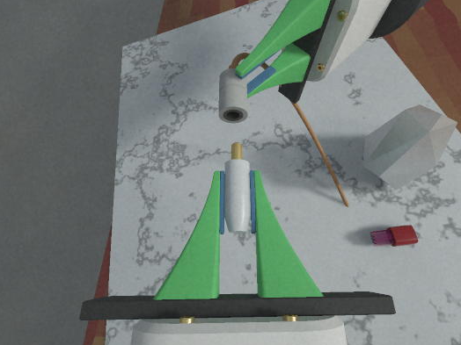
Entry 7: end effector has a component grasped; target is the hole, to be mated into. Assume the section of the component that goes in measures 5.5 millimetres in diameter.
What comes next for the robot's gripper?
Move the component 1.6 mm left and 11.0 mm towards the camera. Then guide it straight in.
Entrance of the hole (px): (233, 115)
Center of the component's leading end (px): (236, 144)
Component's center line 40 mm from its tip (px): (237, 224)
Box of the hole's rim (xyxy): [226, 111, 239, 118]
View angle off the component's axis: 63°
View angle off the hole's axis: 56°
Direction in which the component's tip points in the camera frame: [-0.02, -0.92, 0.40]
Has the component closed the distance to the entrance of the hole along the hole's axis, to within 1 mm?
No
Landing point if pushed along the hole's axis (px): (236, 127)
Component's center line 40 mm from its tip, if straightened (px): (237, 224)
